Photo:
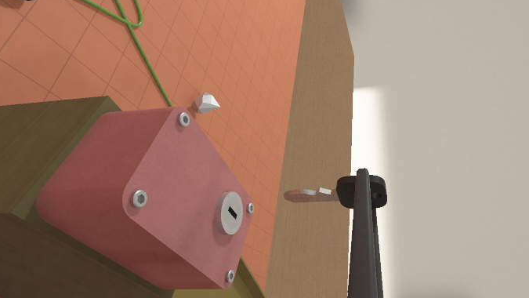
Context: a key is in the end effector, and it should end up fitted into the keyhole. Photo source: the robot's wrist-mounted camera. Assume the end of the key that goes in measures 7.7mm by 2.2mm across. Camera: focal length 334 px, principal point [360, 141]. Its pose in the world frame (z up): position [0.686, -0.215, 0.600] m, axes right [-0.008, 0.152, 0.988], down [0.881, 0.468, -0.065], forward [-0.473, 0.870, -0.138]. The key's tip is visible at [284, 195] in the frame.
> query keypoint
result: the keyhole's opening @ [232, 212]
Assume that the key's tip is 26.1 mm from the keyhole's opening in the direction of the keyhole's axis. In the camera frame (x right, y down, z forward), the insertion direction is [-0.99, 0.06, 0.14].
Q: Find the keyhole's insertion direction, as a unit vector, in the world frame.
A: [0.00, 0.00, -1.00]
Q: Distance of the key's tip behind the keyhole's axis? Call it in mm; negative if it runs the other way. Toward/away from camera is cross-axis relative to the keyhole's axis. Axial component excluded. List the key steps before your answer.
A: Tip at [284, 195], keyhole at [232, 212]
Gap along the axis ≈ 26.1 mm
Pushed straight in, it lands at [226, 198]
Its miss has a component of 6.6 px toward the viewer
Scale that way ≈ 1.22 px/mm
Offset = 6.6 / 1.22 = 5.4 mm
Answer: -5.4
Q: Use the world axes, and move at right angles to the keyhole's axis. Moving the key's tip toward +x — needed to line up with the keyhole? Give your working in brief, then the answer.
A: Move toward the bottom of the picture ≈ 6.3 mm, along [0.95, 0.32, 0.00]
Move away from the viewer ≈ 5.4 mm, along [-0.32, 0.95, 0.00]
x: 6.3 × 0.95 + 5.4 × -0.32 = 4.3 mm
Answer: Yes
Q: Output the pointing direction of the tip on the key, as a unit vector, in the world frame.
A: [0.00, -0.01, -1.00]
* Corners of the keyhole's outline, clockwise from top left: [229, 205], [237, 214], [235, 219], [227, 210]
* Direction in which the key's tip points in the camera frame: [-0.99, 0.06, 0.13]
